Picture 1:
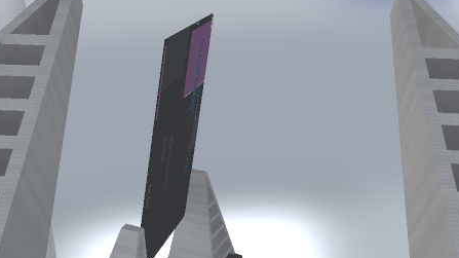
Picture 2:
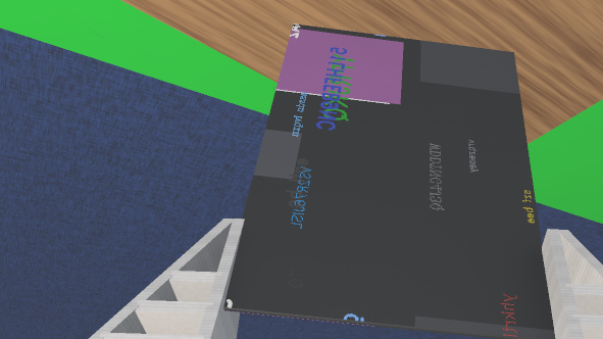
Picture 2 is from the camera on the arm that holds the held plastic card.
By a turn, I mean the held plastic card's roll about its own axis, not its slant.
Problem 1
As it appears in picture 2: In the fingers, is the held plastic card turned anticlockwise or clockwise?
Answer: clockwise
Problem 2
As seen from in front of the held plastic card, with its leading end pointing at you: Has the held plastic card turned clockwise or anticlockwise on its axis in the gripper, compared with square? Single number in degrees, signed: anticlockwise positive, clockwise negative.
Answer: 5.7
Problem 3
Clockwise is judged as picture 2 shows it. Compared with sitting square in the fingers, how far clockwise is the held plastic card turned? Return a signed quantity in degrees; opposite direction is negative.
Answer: 5.7
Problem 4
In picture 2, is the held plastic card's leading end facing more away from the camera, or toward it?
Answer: away
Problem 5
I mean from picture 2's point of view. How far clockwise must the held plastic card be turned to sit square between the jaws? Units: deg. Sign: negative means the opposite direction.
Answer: -5.7
